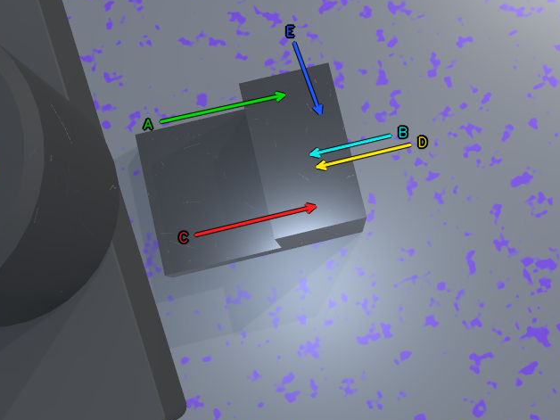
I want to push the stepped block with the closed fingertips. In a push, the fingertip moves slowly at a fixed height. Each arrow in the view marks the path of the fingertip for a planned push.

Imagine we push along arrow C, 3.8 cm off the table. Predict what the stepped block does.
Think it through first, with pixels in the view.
The push goes from (195, 234) to (314, 206).
In the view, it goes mostly right.
The center of mass is at (275, 172). Projected to the push's height, it's at (271, 163).
The push's line passes below the center of mass.
Pushing right, below the center of mass, turns it counterclockwise.
Answer: It slides, and turns counterclockwise by about 25° (seen from above).
